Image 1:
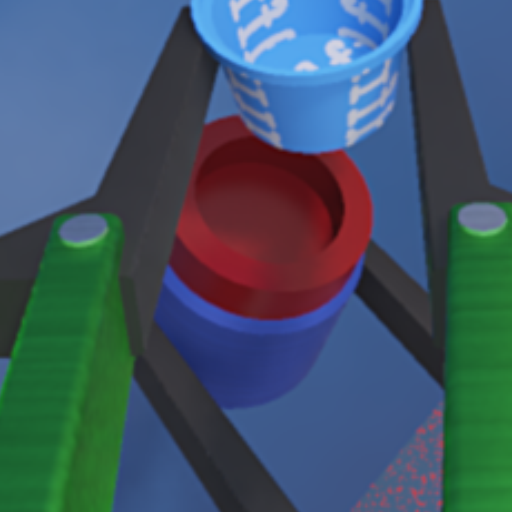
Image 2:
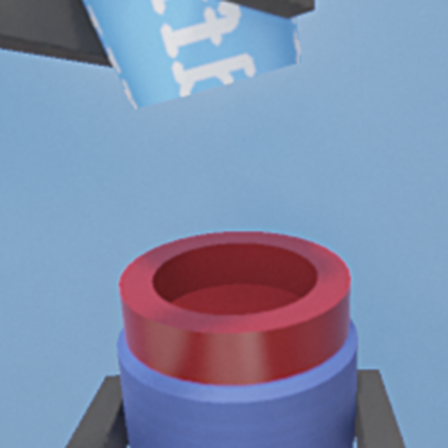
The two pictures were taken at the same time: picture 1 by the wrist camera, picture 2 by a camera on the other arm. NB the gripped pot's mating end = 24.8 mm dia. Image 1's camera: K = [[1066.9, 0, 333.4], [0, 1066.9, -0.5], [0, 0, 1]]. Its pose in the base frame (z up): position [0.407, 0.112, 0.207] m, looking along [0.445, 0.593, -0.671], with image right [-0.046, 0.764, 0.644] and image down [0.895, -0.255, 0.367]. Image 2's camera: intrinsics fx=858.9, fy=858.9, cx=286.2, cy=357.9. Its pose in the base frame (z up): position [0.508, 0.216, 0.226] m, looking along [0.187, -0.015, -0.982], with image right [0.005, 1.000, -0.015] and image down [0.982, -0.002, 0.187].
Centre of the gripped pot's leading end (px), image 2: [217, 85]
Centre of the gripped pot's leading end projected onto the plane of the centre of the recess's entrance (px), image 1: [270, 205]
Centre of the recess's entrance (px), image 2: [235, 276]
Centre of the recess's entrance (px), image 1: [270, 196]
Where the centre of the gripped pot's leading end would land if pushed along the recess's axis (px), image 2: [227, 280]
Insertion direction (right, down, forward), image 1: [-0.27, 0.71, 0.65]
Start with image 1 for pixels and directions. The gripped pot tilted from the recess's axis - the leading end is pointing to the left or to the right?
Right
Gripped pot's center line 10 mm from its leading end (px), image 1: [311, 44]
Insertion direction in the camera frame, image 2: [0.01, 0.85, 0.52]
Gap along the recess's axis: 30.7 mm
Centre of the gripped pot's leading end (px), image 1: [315, 89]
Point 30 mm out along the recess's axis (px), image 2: [226, 88]
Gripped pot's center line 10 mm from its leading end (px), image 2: [196, 12]
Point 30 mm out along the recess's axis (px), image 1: [314, 83]
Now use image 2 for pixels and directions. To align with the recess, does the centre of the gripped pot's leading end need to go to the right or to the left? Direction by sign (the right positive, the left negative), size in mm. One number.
1.4
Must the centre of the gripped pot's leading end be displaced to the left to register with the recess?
No
